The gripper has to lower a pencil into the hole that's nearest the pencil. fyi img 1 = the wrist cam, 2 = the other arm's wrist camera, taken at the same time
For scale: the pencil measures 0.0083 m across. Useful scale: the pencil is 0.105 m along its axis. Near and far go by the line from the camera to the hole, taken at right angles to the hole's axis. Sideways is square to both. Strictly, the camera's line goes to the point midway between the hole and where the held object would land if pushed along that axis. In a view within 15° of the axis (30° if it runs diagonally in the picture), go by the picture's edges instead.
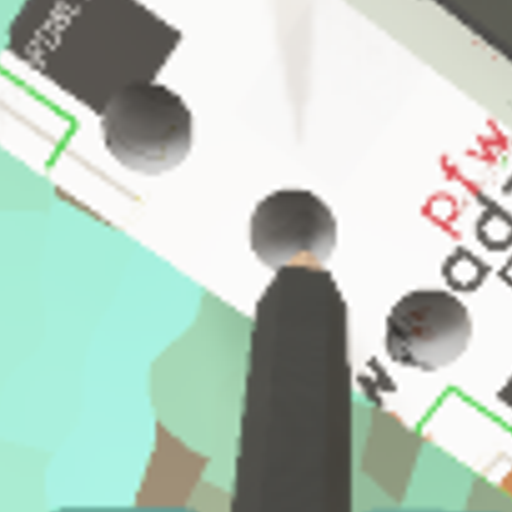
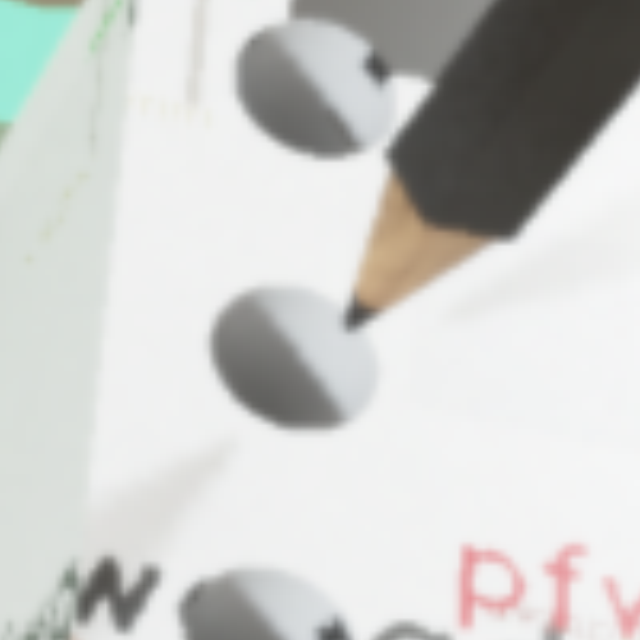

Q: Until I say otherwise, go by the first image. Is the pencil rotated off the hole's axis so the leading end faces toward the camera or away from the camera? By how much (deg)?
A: 0 deg

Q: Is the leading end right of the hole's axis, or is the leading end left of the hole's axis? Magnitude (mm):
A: 1.4 mm right

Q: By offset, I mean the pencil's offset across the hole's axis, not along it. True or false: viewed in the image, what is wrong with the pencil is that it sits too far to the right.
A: True
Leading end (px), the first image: (305,251)
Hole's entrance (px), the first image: (292,232)
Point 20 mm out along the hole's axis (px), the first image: (287,302)
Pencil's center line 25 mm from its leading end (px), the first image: (300,347)
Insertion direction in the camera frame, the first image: [-0.04, -0.53, 0.85]
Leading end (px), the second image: (350,325)
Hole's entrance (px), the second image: (294,357)
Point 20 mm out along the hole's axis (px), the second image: (446,157)
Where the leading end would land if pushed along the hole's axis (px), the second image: (307,379)
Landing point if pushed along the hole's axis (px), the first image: (306,233)

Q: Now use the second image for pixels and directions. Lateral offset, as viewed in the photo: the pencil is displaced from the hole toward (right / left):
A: Right

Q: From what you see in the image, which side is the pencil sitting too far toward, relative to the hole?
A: The right
